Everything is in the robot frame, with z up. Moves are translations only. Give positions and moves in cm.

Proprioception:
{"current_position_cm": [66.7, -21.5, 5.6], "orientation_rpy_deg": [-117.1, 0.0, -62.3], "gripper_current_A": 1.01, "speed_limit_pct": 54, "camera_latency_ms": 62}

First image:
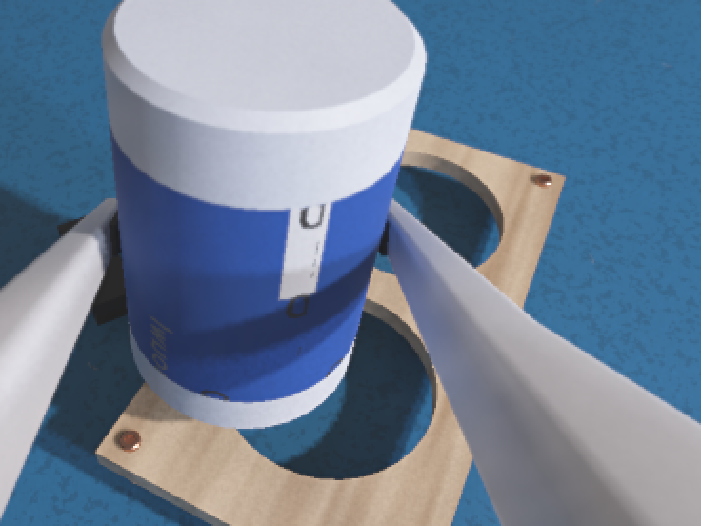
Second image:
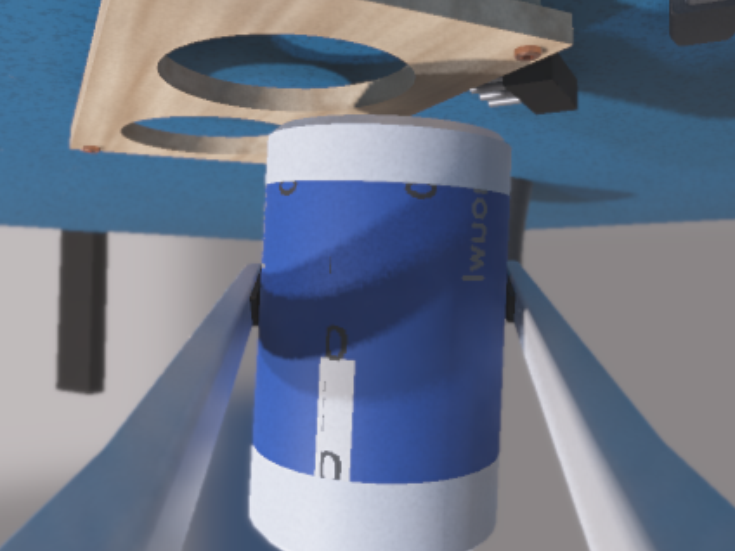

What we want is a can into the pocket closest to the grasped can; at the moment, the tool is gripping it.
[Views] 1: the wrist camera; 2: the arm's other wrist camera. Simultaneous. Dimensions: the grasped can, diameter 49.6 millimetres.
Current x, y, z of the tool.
[66.7, -21.5, 5.6]
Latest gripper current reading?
1.01 A
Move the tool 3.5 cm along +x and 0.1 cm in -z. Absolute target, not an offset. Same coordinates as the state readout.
[70.2, -21.5, 5.5]
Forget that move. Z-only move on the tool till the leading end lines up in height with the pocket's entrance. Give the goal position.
[66.7, -21.5, 4.5]
